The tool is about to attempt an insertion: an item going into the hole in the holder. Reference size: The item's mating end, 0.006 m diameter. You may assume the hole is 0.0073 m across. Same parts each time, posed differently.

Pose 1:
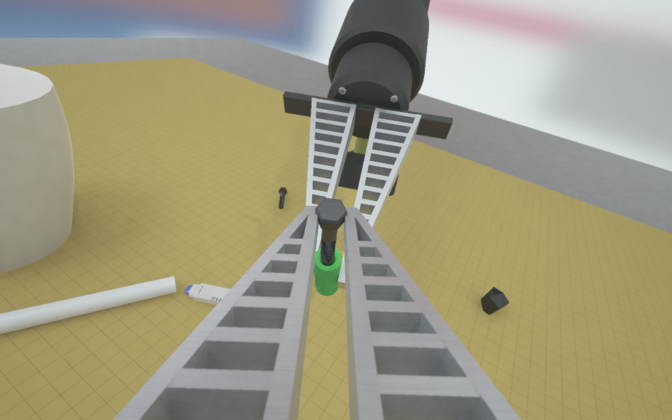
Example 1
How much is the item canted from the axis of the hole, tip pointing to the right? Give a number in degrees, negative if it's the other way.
-2

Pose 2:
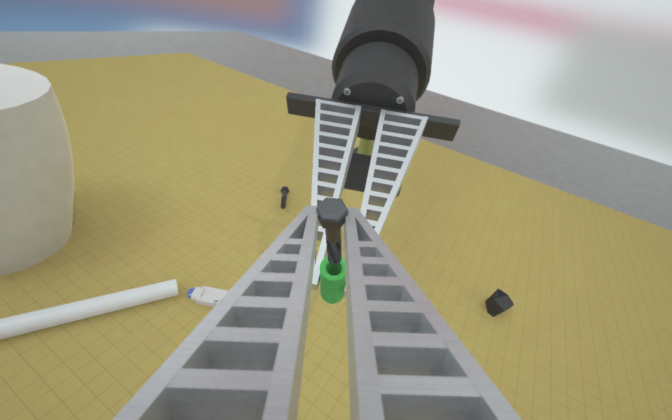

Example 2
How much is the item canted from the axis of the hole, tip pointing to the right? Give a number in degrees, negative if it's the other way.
3

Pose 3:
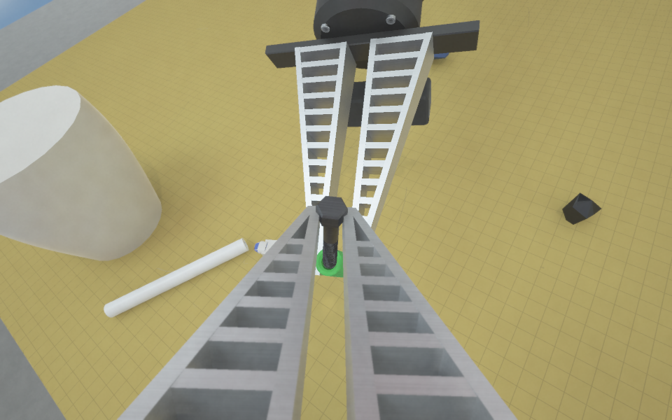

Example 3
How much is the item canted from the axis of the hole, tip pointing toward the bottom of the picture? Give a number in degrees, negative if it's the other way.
28

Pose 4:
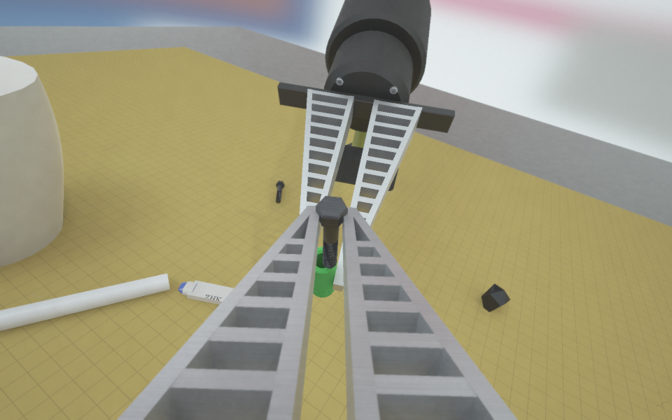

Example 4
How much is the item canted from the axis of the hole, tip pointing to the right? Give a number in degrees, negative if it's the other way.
0
